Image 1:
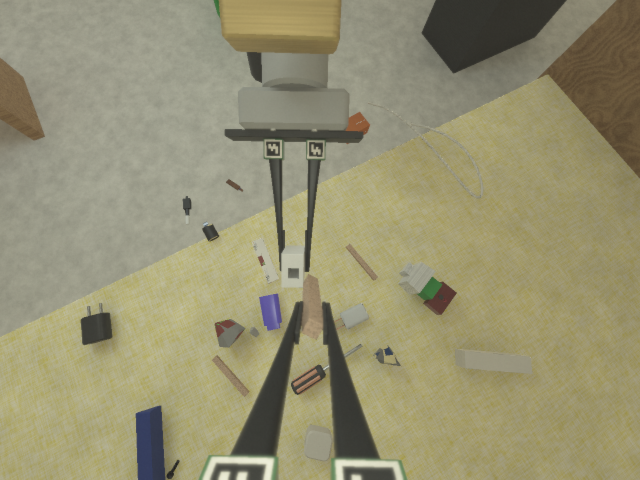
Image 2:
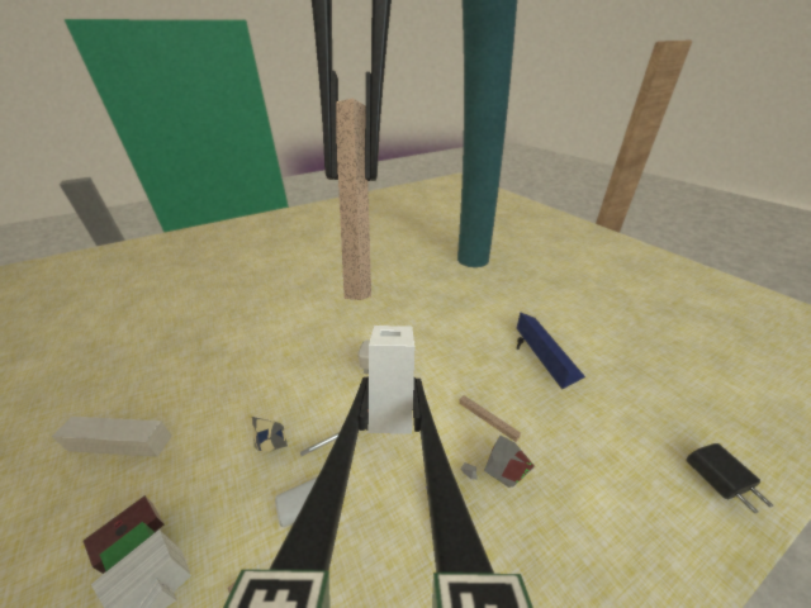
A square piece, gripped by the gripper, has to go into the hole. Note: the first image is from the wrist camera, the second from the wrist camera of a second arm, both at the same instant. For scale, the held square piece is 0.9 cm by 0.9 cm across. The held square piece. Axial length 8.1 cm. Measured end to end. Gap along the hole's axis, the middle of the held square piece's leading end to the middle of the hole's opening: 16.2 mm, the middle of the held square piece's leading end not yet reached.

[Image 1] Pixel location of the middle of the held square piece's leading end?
(310,280)
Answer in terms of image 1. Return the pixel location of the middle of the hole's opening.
(293,273)
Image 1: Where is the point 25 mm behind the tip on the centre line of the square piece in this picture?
(311,291)
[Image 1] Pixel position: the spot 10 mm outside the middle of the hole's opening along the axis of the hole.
(292,277)
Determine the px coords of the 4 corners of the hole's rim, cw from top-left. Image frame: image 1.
(288,268), (298,268), (298,278), (288,278)
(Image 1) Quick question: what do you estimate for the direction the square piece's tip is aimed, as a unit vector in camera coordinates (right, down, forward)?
[-0.03, -0.17, 0.98]
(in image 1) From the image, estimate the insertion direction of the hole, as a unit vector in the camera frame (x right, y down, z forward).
[0.00, -0.17, 0.99]
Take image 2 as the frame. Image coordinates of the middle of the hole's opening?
(390,333)
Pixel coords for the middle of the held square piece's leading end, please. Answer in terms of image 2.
(358,297)
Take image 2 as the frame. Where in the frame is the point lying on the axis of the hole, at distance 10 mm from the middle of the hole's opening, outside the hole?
(390,312)
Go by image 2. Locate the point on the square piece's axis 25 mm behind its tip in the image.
(355,242)
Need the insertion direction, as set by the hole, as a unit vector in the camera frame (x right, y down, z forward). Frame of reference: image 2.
[-0.02, 0.98, 0.21]
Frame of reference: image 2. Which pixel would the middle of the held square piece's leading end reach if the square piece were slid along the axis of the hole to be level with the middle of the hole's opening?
(358,331)
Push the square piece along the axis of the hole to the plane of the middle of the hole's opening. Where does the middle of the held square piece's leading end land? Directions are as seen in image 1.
(310,275)
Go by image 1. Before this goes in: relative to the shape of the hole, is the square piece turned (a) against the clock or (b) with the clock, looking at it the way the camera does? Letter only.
b
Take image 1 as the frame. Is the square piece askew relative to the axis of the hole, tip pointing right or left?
left
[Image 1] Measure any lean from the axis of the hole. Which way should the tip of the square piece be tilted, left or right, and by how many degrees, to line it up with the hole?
Right, 2.0 degrees
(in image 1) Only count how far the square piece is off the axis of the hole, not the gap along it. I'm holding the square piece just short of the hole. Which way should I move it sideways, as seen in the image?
Left.
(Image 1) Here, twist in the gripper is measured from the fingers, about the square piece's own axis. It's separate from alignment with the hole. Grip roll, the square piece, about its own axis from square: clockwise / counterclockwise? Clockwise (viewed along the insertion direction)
clockwise
